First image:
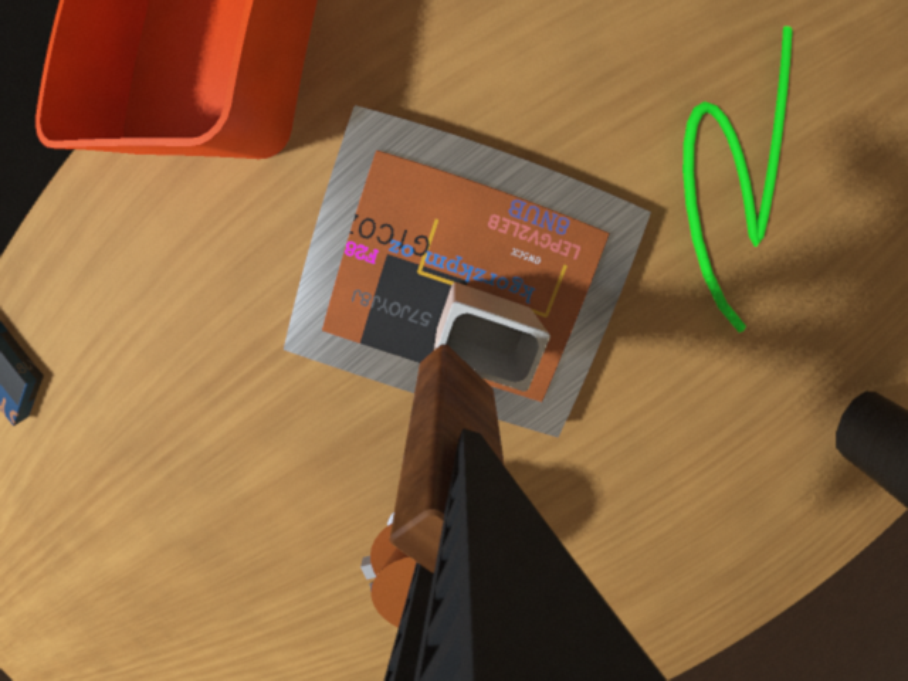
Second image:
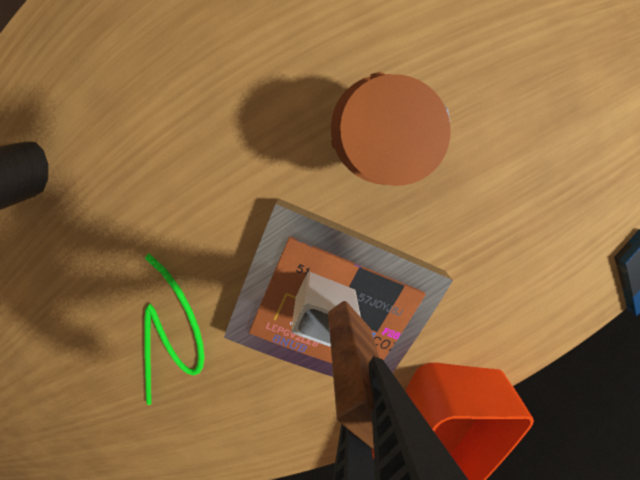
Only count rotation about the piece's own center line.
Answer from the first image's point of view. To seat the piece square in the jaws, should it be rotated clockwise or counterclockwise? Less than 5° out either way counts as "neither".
Counterclockwise
